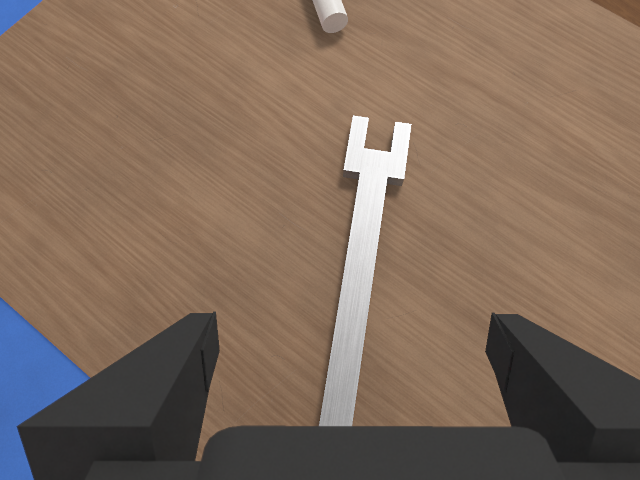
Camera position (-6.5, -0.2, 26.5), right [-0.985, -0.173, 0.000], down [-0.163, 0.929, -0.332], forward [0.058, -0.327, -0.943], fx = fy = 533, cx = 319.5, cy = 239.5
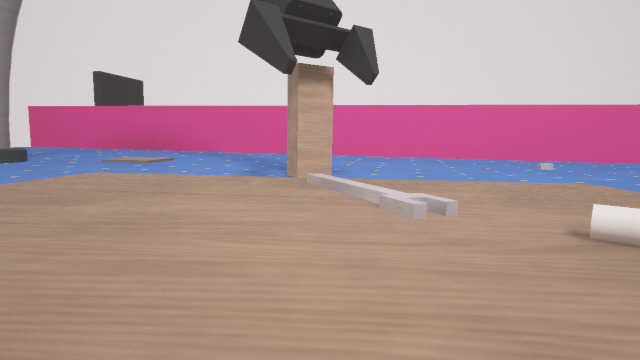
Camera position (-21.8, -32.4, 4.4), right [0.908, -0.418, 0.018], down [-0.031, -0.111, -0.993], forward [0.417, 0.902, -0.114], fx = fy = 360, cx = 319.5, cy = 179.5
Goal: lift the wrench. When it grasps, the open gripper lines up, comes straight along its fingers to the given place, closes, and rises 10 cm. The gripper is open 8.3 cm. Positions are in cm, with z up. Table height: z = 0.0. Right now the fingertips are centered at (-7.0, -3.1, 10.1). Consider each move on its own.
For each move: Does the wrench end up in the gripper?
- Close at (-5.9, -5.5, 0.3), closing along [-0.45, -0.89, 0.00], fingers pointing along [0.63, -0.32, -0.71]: No
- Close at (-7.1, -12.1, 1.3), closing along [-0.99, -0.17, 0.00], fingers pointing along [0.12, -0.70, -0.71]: Yes
